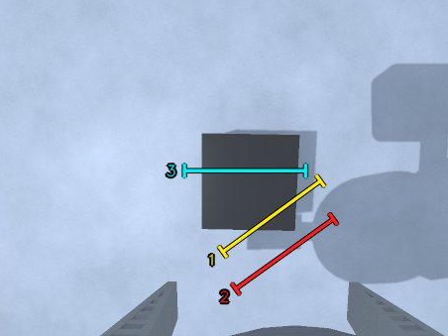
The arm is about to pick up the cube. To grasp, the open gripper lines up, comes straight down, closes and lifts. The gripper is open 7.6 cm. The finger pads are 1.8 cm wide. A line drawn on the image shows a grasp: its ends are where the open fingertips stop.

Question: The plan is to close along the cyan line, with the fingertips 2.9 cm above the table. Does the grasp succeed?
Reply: Yes.
